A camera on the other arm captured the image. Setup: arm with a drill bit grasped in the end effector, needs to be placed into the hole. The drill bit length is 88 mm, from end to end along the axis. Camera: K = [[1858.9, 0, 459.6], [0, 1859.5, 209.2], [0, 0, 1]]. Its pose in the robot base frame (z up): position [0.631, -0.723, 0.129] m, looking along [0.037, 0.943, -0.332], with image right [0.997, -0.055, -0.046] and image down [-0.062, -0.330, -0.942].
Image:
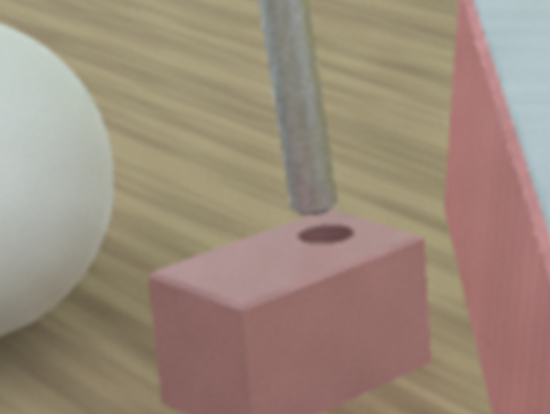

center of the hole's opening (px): (326, 234)
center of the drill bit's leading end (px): (314, 207)
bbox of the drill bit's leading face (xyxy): [295, 199, 333, 215]
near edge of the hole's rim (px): (326, 244)
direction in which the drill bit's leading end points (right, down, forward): [0.11, 0.91, 0.39]
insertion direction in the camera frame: [0.05, 0.94, 0.33]
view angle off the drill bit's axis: 67°

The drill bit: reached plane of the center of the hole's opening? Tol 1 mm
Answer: no
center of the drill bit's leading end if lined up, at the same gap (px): (323, 206)
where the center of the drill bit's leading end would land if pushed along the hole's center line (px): (316, 235)

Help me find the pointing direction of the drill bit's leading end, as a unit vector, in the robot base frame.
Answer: [0.07, 0.06, -1.00]

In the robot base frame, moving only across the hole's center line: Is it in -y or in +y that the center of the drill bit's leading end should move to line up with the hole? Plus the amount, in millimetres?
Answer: 0 mm

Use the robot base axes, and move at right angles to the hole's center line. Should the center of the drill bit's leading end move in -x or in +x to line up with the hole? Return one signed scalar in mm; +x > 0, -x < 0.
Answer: 2

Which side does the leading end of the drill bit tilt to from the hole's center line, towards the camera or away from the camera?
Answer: away

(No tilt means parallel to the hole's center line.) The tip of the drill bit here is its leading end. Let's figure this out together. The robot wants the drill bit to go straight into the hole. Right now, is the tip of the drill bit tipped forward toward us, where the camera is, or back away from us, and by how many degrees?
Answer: Back away from us, 4 degrees.

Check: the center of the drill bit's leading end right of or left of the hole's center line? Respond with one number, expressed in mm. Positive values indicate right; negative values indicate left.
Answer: -2

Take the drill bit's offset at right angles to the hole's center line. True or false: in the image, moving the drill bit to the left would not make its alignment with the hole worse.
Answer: False

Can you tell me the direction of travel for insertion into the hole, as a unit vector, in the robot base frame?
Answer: [0.00, 0.00, -1.00]

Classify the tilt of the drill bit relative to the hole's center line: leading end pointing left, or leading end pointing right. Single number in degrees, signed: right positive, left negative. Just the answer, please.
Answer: 4

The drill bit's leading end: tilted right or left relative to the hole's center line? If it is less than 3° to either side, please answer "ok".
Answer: right

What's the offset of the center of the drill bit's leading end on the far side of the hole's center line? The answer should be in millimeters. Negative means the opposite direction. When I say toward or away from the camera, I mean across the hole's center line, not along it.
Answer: 0
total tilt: 5°
